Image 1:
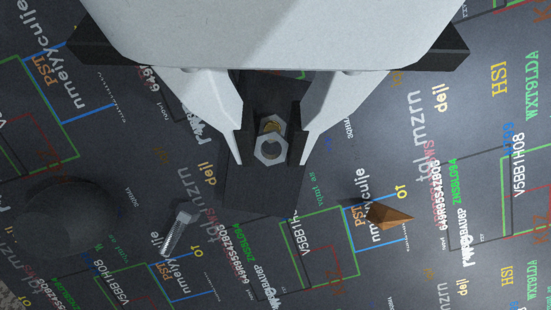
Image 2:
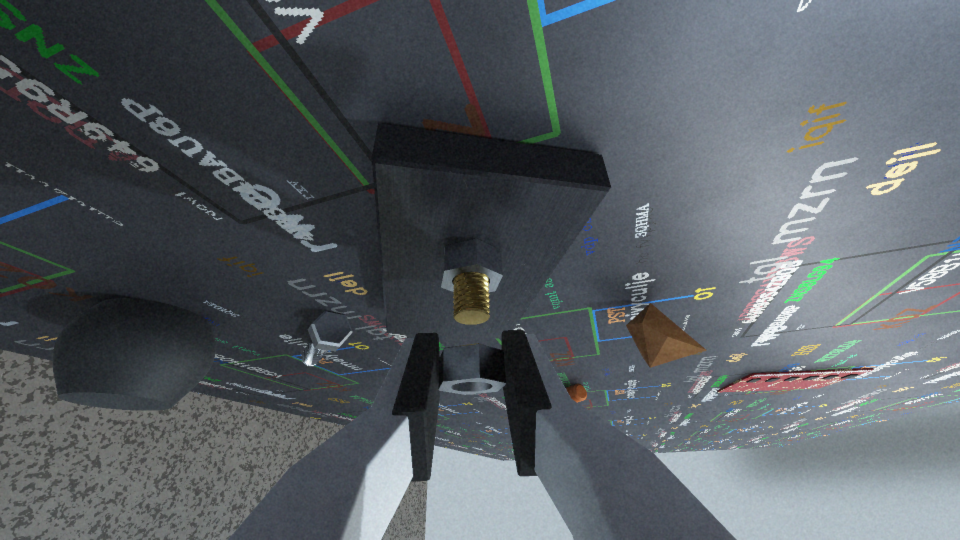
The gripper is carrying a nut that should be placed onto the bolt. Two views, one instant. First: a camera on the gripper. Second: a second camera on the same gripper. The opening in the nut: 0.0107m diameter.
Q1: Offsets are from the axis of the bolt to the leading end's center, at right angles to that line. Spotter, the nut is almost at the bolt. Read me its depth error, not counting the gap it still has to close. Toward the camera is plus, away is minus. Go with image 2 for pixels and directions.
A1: -6 mm
